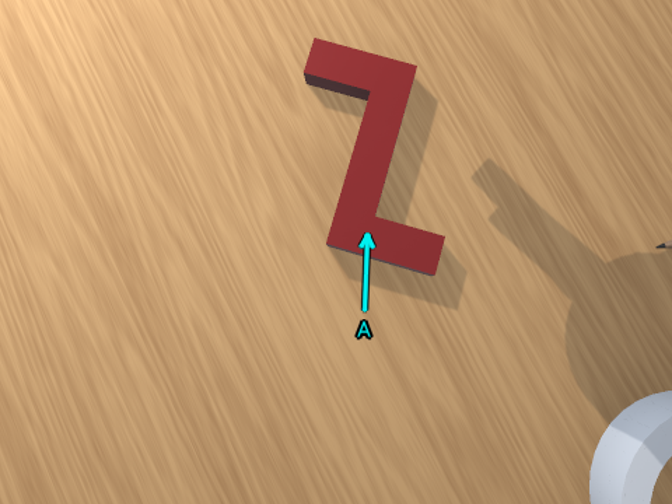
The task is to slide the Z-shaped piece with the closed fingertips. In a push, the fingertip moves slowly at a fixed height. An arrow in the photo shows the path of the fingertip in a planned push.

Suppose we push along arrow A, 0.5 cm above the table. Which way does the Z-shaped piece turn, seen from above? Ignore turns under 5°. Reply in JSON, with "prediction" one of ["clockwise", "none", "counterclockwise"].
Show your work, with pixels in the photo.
The push goes from (364, 309) to (367, 235).
In the photo, it goes mostly up.
The center of mass is at (372, 156).
The push's line passes through the center of mass.
Pushing up, through the center of mass, slides it with almost no turn.
Answer: {"prediction": "none"}
